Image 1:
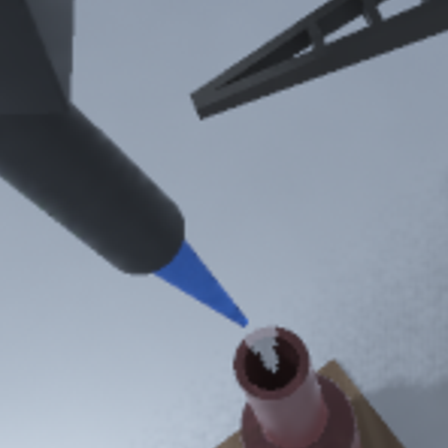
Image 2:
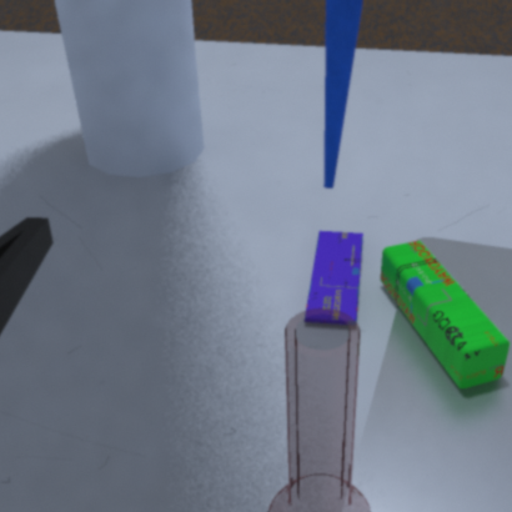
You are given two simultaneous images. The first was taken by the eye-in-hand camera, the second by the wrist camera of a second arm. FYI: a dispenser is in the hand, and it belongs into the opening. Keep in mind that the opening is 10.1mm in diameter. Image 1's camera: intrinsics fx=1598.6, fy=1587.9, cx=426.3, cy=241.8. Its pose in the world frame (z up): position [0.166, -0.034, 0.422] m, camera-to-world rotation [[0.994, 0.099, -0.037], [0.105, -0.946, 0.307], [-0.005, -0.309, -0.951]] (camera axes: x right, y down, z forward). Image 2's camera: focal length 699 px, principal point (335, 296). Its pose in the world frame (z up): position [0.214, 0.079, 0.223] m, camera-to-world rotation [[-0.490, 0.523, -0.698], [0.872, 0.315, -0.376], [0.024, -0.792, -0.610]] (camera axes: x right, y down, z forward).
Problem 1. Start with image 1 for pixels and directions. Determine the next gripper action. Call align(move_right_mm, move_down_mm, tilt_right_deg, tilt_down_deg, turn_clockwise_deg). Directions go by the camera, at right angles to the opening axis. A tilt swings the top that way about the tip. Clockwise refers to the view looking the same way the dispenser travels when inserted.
align(1.7, -0.1, 10, 0, 0)
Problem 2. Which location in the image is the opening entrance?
(271, 363)
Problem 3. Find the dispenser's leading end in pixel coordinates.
(244, 322)
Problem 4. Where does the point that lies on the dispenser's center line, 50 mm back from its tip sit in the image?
(138, 229)
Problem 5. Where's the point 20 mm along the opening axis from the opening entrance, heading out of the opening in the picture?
(260, 335)
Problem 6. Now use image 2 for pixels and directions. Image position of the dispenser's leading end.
(328, 186)
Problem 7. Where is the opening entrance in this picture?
(322, 331)
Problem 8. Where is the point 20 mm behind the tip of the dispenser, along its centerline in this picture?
(339, 55)
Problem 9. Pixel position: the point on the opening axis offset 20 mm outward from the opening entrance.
(324, 239)
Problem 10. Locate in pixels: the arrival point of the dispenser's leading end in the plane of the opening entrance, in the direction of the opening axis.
(325, 326)
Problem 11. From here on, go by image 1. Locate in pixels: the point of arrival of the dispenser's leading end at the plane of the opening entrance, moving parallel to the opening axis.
(262, 363)
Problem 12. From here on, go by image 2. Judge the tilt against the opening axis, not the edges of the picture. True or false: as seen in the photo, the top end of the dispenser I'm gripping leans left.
False
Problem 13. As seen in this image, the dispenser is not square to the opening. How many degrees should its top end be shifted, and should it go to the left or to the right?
4 degrees, to the left
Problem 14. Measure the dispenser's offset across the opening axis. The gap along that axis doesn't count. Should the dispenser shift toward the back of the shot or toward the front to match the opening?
Toward the front
